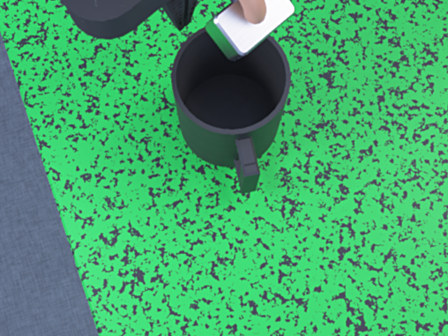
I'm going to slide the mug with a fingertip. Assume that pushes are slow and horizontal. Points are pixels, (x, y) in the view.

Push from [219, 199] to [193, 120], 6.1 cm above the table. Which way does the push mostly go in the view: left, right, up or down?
up

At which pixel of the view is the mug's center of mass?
[231, 110]

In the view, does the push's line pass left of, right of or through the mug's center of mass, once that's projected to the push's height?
Left of it

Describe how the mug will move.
It slides, and turns clockwise by about 30° (seen from above).
